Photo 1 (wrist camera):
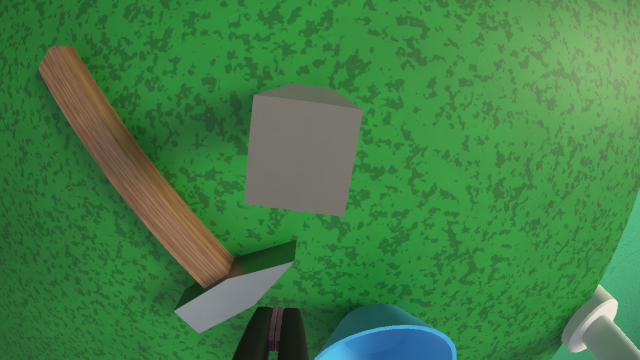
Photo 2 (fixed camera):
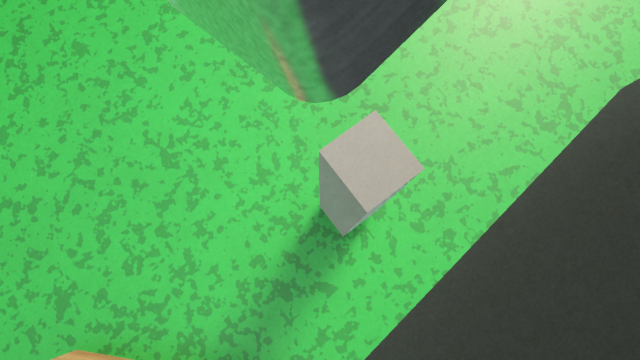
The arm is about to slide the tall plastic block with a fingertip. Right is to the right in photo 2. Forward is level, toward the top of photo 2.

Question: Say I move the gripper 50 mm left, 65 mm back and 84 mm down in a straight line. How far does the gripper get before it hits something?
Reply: All the way
